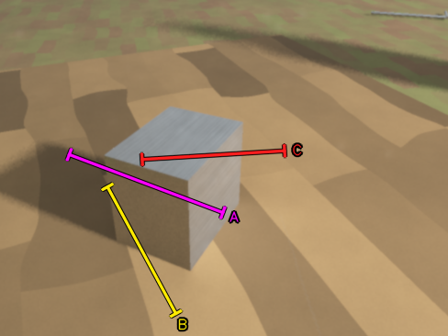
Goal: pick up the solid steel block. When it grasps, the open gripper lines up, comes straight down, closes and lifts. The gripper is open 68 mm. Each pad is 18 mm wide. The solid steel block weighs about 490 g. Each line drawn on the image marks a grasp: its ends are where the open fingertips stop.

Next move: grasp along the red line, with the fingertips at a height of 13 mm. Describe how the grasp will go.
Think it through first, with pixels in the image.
Open fingertips: (142, 159) and (284, 150)
Way in: clear.
The fingers overlap it by 27 mm from their tips.
They meet a corner or a slope.
That's too steep for friction to hold.
Answer: It slips out as the fingers close.
